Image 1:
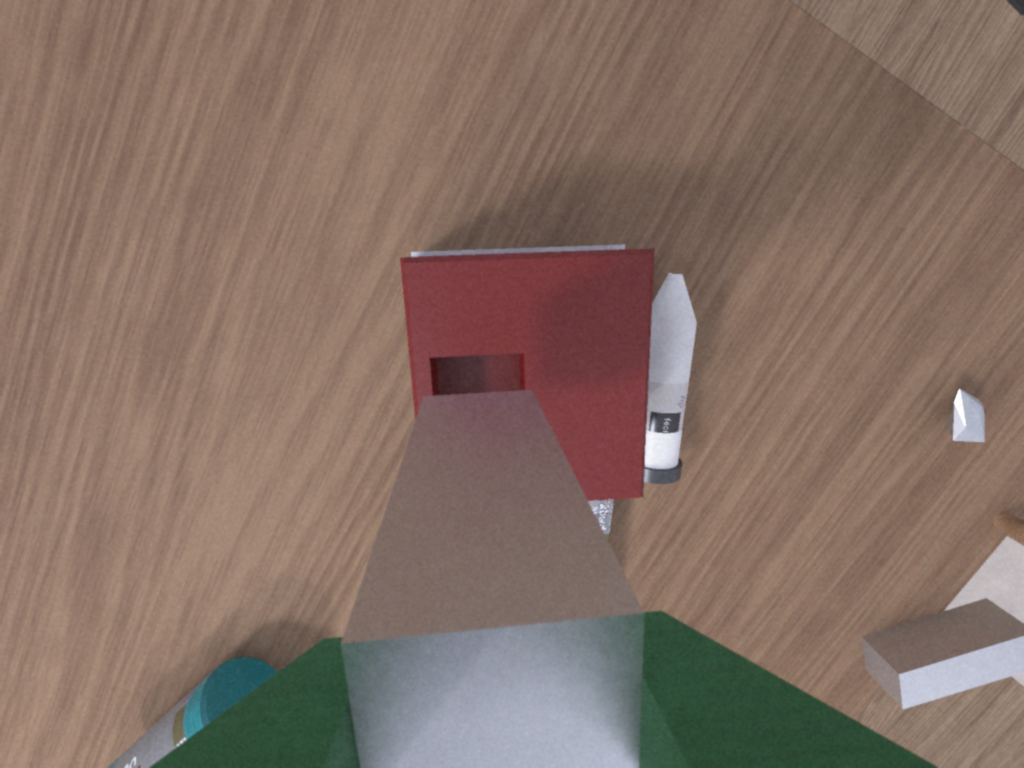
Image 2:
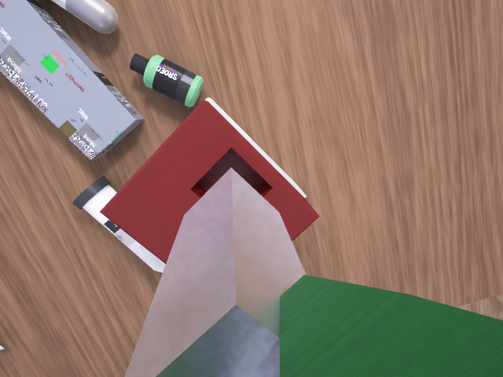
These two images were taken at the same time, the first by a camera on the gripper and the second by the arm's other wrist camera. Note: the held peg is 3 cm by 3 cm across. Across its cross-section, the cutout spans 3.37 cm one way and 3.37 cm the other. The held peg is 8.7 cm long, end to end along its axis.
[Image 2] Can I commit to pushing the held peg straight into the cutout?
Yes. It's lined up and straight, so guide it straight in.
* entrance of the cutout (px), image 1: [479, 400]
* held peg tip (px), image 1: [481, 443]
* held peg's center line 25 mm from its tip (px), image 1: [484, 483]
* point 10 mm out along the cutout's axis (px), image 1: [479, 409]
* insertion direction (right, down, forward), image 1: [-0.07, -0.27, 0.96]
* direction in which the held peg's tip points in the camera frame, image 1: [-0.09, -0.25, 0.97]
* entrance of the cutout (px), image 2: [231, 188]
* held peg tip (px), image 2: [232, 213]
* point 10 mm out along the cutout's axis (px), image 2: [232, 193]
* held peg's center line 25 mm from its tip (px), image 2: [232, 239]
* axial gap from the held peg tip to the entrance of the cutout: 41 mm
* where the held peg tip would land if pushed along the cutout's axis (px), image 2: [231, 188]
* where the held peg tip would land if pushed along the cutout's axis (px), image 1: [480, 400]
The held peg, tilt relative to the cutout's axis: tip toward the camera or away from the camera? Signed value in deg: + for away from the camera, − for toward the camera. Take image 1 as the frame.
1
